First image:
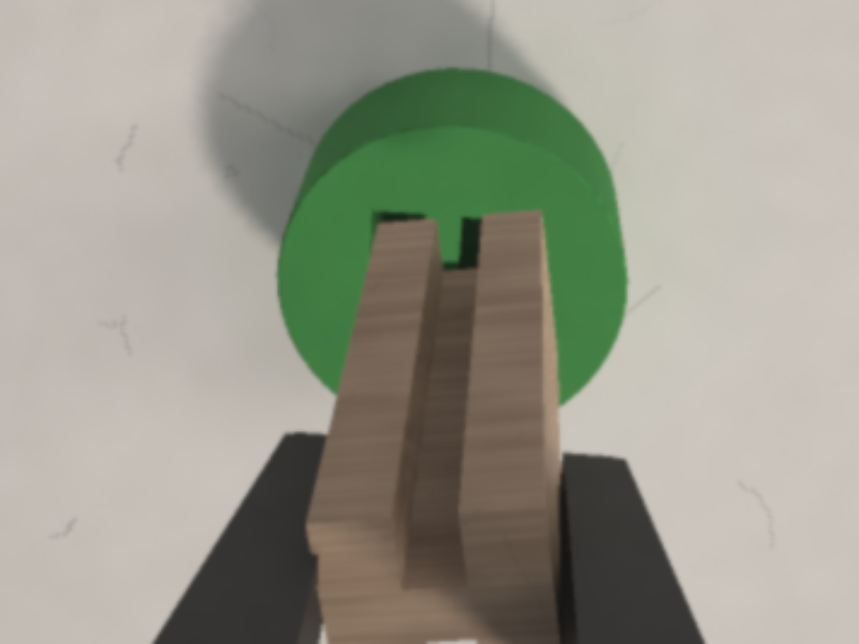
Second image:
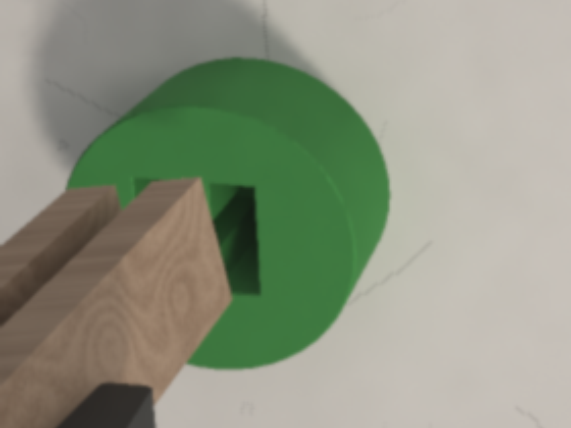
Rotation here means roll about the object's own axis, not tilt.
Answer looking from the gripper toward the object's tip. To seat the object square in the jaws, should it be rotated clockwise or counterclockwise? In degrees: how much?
Clockwise, 10°
